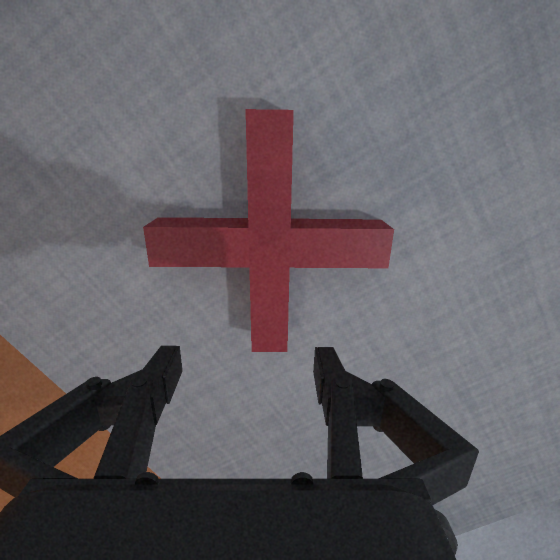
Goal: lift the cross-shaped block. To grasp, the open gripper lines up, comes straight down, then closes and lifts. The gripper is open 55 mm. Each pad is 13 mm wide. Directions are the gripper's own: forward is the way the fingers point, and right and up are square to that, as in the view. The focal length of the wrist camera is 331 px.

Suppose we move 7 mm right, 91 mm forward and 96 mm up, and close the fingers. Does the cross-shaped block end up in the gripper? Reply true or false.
true

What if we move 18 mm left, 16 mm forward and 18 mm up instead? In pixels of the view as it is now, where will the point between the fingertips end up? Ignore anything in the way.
(208, 302)

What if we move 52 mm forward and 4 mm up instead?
(254, 296)
